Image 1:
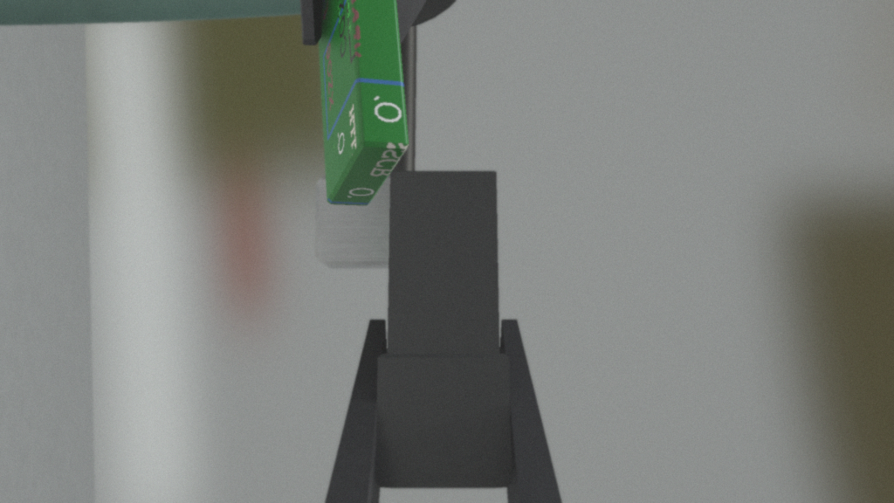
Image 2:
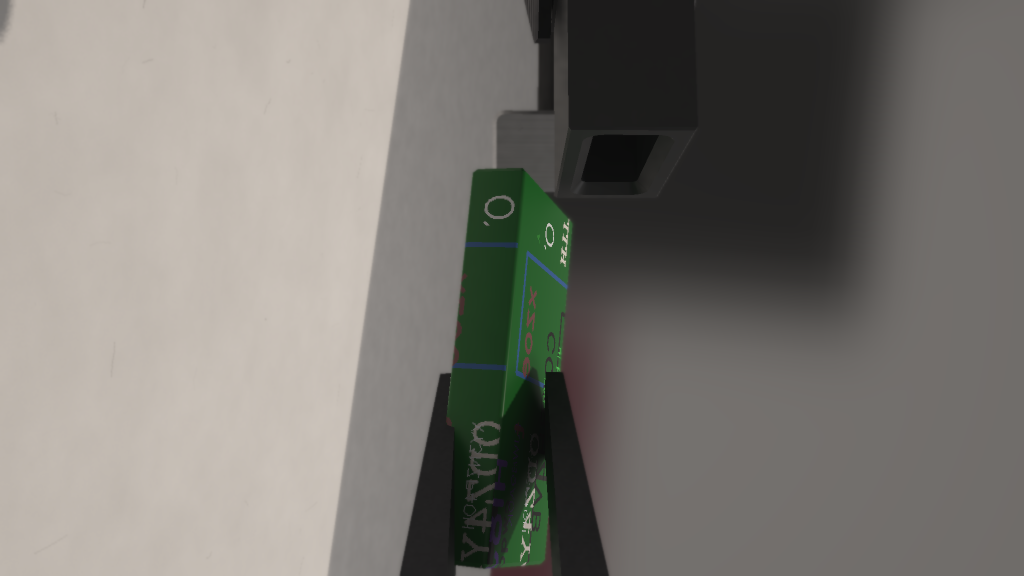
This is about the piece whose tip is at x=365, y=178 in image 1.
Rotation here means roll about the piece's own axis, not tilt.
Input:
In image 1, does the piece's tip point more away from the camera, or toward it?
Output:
toward
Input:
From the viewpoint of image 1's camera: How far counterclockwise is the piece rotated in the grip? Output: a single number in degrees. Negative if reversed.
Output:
-19
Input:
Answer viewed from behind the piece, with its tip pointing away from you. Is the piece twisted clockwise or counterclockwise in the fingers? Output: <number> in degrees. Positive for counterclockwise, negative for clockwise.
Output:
19
